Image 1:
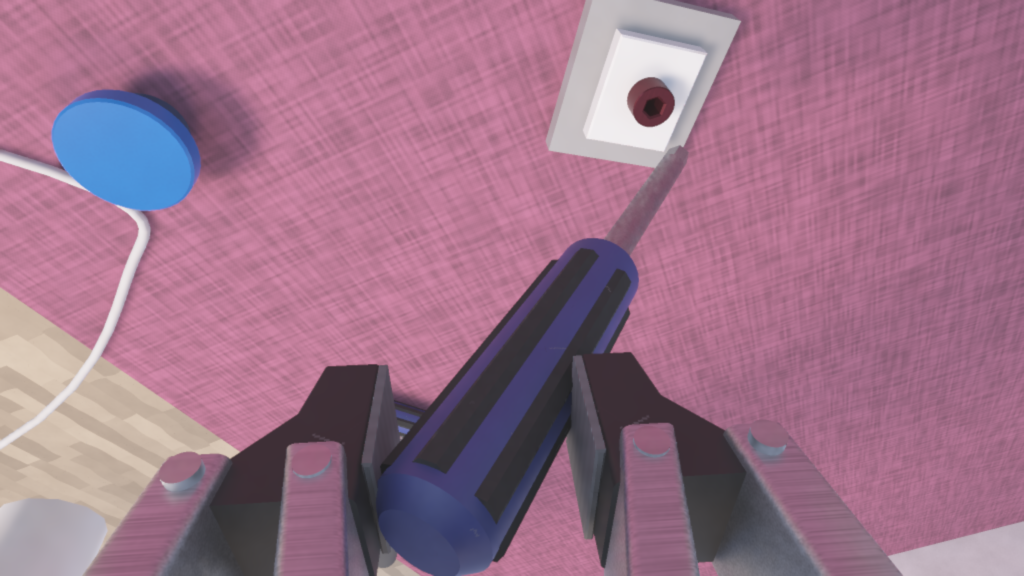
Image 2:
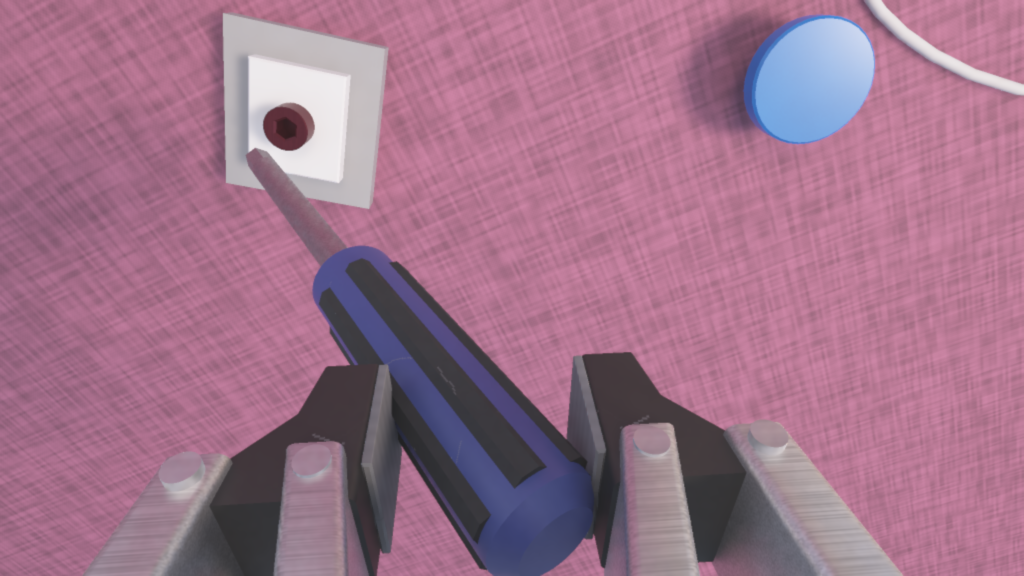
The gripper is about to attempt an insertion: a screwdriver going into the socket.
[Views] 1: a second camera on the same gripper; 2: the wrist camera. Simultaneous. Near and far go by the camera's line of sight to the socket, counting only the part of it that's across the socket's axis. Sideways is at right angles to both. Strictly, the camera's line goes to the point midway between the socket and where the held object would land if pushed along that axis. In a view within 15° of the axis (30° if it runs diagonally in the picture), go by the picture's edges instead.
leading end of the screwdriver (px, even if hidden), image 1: [678, 155]
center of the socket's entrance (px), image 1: [654, 107]
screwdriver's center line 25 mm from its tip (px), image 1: [660, 182]
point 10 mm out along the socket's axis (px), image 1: [662, 119]
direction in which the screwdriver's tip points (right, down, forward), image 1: [0.43, -0.50, 0.75]
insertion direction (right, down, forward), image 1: [-0.11, -0.66, 0.75]
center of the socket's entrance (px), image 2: [285, 129]
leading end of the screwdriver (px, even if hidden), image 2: [257, 158]
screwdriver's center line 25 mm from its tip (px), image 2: [279, 186]
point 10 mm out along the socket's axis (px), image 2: [276, 135]
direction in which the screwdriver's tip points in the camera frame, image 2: [-0.57, -0.48, 0.67]
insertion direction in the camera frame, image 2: [-0.04, -0.46, 0.89]
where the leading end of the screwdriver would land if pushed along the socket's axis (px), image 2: [295, 131]
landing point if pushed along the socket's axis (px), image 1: [645, 106]

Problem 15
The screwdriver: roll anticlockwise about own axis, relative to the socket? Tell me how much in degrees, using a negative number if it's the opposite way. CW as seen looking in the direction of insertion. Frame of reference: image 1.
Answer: 12

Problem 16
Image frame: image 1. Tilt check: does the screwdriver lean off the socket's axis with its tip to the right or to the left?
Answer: right

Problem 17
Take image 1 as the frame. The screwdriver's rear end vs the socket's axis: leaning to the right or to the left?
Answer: left

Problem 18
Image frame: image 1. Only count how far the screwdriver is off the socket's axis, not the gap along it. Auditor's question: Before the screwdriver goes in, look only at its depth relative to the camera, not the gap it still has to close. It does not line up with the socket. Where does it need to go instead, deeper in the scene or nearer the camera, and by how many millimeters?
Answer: Deeper in the scene, 3.0 mm

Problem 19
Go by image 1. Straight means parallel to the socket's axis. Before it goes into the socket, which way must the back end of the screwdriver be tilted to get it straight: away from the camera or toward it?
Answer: The back end must be tilted 27° away from the camera.

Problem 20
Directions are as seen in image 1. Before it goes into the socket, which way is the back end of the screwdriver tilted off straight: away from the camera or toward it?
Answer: The back end is tilted 27° toward the camera.

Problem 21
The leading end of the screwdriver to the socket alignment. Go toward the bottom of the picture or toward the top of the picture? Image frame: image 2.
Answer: up

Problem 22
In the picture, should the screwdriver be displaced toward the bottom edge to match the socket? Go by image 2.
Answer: No
